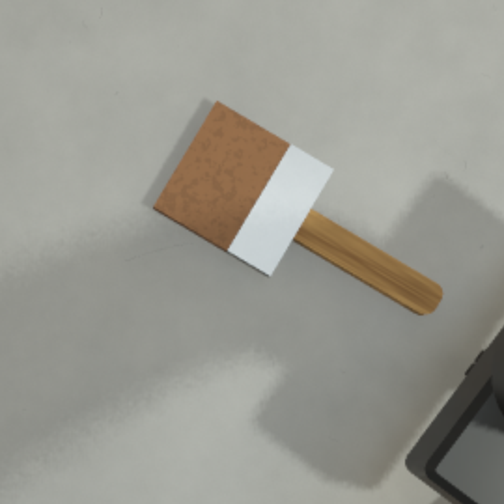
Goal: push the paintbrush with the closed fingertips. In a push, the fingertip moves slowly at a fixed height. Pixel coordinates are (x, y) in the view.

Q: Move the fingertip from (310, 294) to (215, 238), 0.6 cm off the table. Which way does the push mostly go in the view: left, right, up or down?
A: left

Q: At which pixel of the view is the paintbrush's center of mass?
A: (281, 212)

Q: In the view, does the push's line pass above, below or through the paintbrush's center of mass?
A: Below it

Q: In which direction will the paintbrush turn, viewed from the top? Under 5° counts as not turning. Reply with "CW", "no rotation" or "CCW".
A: CW
